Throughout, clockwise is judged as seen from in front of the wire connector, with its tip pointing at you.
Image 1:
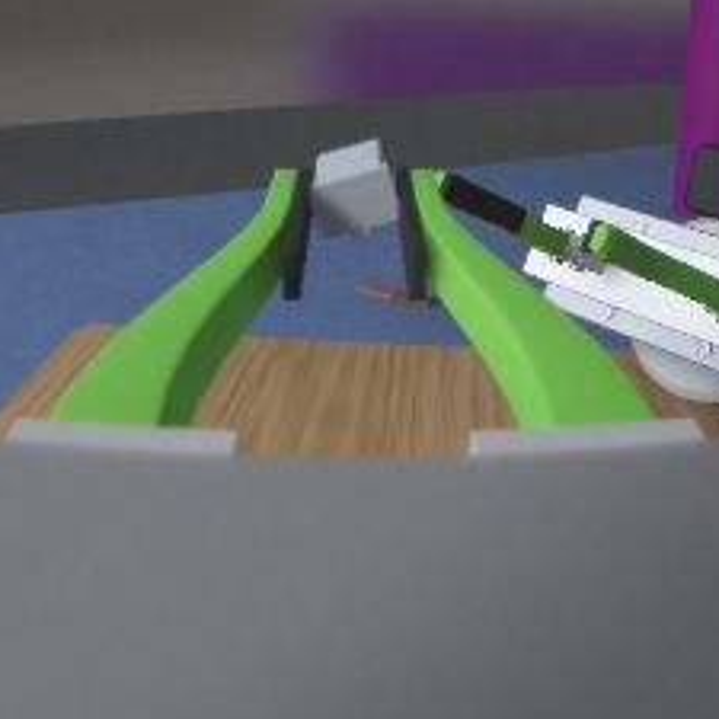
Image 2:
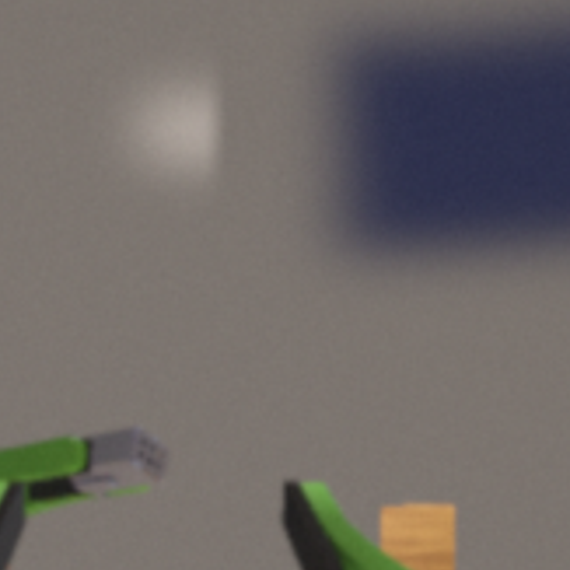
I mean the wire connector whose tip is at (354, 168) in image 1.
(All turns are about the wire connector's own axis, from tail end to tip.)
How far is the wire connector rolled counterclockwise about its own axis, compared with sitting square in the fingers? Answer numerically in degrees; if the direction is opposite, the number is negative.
-17
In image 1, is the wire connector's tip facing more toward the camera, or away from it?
away
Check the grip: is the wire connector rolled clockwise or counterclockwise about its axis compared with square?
clockwise
